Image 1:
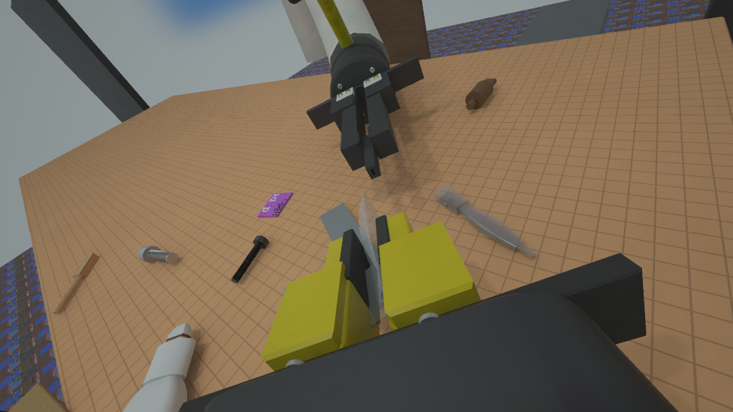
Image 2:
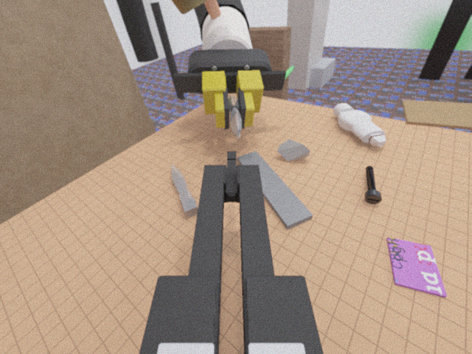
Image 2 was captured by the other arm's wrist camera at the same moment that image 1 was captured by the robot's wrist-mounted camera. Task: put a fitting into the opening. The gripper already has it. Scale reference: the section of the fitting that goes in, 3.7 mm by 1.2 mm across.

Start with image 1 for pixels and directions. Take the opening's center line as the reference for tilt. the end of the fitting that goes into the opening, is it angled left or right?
left
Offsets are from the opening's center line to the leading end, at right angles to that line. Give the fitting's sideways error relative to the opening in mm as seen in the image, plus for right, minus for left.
-6 mm
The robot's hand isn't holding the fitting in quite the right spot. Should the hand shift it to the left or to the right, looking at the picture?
It should shift it to the right.
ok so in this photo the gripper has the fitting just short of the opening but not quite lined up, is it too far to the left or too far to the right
too far to the left
